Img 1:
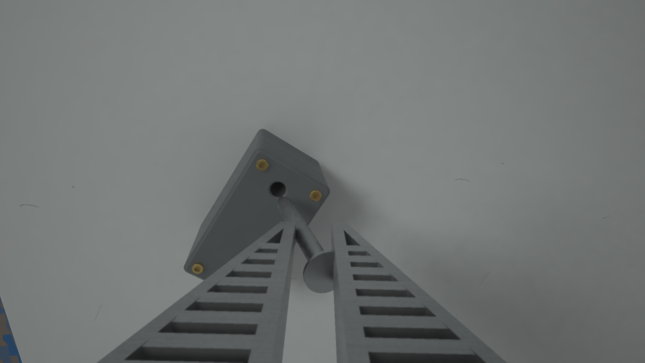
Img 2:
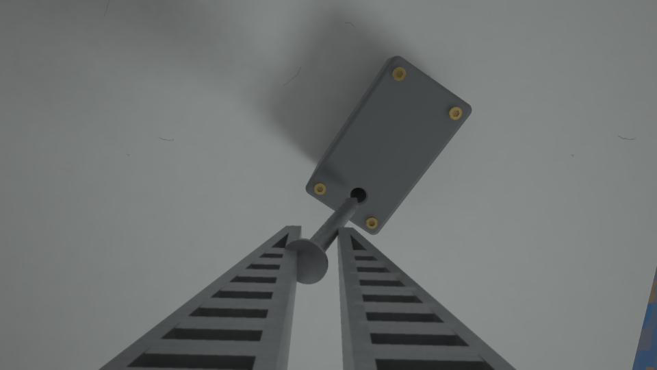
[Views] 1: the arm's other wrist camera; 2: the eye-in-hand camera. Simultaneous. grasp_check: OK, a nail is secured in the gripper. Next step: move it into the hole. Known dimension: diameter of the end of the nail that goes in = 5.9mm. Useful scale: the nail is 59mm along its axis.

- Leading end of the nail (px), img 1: (279,196)
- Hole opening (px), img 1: (278,190)
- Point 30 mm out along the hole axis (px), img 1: (279,218)
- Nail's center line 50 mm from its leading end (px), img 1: (316,256)
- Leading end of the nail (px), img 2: (356,198)
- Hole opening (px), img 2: (358,195)
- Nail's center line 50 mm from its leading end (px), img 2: (315,248)
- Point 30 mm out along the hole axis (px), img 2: (355,223)
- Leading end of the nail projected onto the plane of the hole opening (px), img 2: (356,194)
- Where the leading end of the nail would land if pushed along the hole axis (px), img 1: (279,191)
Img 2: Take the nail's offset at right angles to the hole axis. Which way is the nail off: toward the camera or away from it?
Toward the camera, 0.7 mm.
